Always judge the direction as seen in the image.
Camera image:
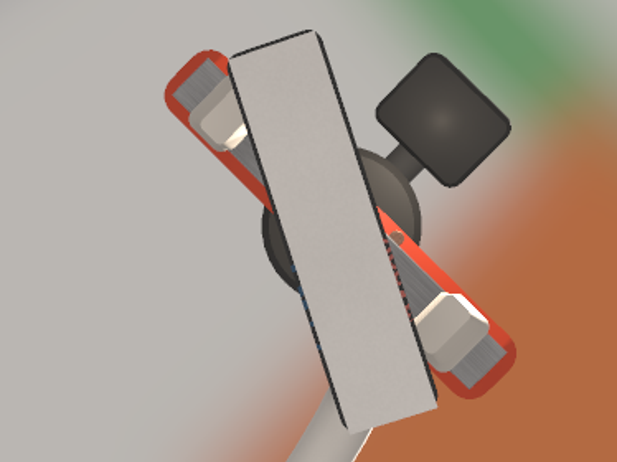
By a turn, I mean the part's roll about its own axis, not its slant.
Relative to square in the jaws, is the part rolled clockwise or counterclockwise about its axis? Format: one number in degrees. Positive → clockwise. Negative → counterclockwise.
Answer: 27
